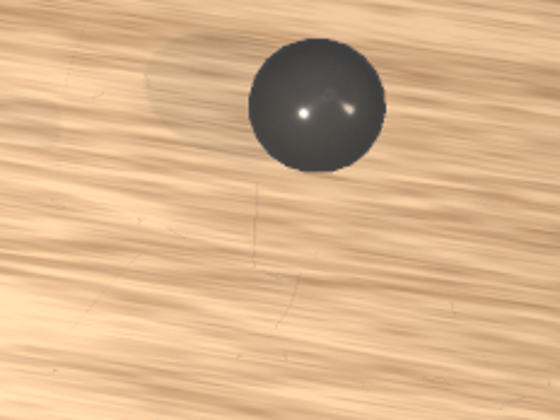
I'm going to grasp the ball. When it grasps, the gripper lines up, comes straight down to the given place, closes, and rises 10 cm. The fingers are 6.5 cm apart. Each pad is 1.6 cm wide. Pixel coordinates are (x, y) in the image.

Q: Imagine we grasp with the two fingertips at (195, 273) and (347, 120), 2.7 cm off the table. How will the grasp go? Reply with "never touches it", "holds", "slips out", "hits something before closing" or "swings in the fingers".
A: hits something before closing
